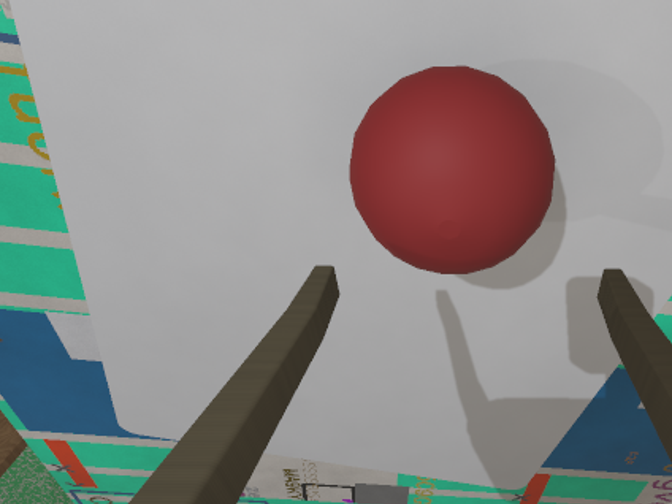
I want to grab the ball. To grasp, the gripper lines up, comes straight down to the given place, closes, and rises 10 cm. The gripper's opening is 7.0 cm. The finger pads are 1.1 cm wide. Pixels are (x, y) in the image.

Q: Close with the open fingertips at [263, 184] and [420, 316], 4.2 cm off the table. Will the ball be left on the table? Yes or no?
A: Yes
